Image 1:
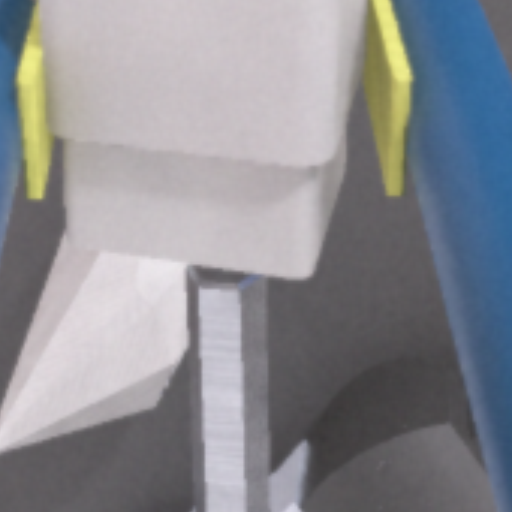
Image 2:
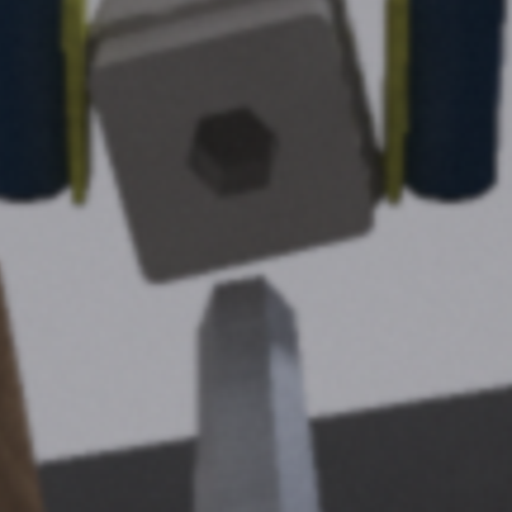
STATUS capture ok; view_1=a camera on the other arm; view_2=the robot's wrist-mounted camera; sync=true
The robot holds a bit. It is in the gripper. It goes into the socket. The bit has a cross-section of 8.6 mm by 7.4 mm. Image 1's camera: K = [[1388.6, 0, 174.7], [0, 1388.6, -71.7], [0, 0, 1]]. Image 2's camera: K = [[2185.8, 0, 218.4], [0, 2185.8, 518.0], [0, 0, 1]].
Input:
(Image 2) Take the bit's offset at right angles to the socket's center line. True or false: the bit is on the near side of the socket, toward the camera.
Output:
False

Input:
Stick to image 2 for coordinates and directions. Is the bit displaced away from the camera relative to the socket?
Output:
Yes

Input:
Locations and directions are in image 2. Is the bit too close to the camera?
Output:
No.

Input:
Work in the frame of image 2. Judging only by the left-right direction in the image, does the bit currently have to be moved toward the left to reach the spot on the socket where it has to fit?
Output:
Yes

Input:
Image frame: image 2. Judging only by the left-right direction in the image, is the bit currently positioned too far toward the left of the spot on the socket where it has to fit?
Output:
No

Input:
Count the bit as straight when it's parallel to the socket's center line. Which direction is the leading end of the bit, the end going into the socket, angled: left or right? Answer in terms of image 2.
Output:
left

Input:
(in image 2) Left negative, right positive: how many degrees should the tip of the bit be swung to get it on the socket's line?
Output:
2°

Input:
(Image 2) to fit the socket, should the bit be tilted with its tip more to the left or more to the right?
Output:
right

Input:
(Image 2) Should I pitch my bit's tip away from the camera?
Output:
No.

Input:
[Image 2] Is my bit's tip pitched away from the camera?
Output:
Yes.
